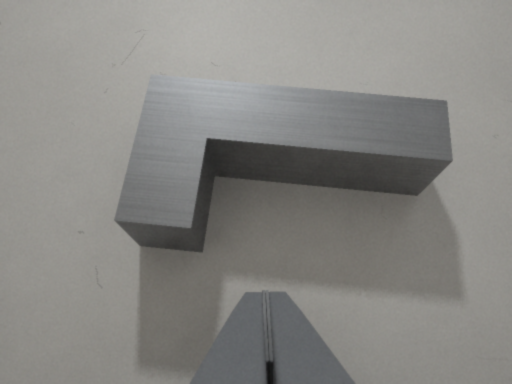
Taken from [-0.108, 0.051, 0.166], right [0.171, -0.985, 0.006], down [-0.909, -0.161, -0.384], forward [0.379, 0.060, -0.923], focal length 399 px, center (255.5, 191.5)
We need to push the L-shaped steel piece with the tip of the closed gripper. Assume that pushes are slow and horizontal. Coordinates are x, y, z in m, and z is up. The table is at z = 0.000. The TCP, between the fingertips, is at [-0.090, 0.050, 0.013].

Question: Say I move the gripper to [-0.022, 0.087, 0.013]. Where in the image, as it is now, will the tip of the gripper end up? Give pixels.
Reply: [207, 134]

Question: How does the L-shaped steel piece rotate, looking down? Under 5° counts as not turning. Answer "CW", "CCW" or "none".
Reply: CW
